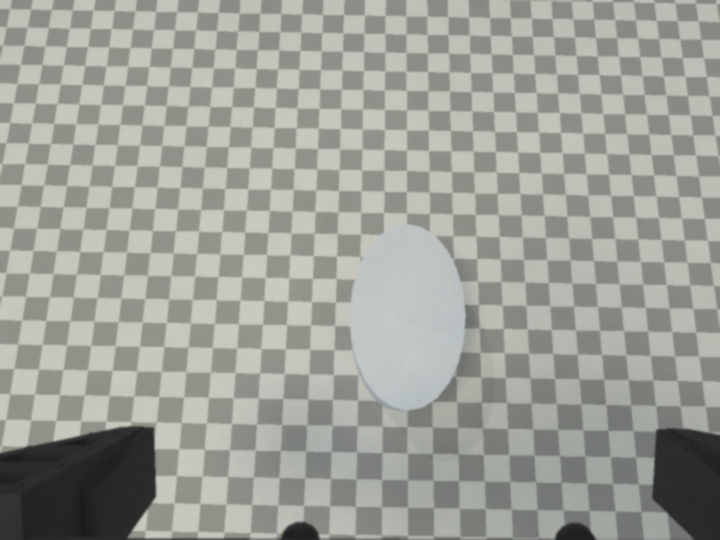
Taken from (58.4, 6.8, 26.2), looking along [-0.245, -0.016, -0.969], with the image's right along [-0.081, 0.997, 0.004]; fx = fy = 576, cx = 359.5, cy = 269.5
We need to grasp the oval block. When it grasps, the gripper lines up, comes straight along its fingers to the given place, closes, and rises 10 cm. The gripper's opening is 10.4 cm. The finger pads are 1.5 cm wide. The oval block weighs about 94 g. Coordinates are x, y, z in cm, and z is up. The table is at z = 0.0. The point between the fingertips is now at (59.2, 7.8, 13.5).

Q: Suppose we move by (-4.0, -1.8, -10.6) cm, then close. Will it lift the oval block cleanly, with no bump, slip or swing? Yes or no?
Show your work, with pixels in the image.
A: Open fingertips: (218, 333) and (474, 334)
Their height above the table: 2.9 cm
Way in: clear.
The fingers overlap it by 1.6 cm from their tips.
Width at the pads: 4.4 cm
Once gripped, the pads press on it head-on.
Weight: about 94 g
Center of mass: (403, 321)
The pads can hold that.
Answer: Yes

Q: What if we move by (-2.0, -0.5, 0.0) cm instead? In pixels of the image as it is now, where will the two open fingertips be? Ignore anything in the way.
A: (150, 362) and (626, 364)

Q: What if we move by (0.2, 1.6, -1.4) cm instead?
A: (243, 473) and (690, 475)

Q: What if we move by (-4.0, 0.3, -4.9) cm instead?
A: (242, 315) and (579, 316)
